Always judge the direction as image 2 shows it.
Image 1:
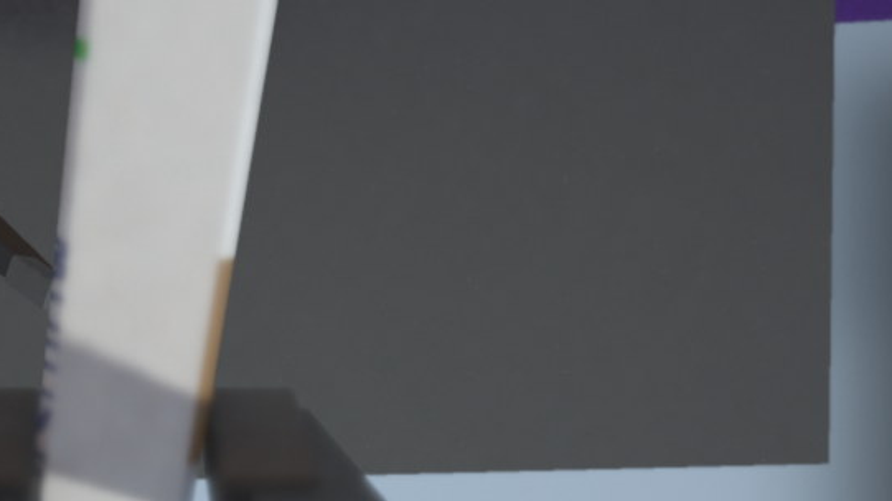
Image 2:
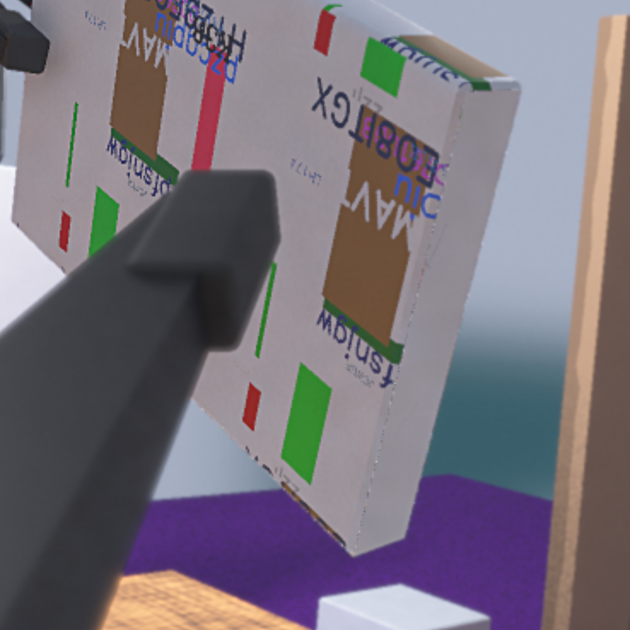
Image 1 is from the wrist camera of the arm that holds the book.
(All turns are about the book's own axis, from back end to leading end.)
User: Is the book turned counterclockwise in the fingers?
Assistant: yes
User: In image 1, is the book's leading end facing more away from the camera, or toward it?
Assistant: away
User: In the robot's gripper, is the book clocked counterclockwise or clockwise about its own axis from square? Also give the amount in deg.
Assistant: counterclockwise, 6.9°
